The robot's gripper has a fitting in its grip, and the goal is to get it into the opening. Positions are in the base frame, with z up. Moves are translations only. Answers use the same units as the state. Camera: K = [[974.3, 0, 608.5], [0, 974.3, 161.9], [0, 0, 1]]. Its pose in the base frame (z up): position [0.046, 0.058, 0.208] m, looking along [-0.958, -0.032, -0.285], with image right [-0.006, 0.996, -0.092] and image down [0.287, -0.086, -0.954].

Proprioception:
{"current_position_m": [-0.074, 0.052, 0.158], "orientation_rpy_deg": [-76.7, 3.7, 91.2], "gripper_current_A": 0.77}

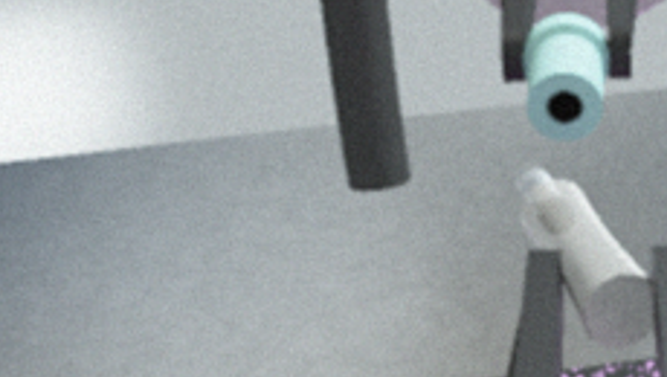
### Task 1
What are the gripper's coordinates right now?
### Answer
[-0.074, 0.052, 0.158]
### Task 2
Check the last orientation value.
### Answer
[-76.7, 3.7, 91.2]
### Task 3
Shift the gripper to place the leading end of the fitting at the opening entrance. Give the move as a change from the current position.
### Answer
[-0.007, 0.007, 0.010]
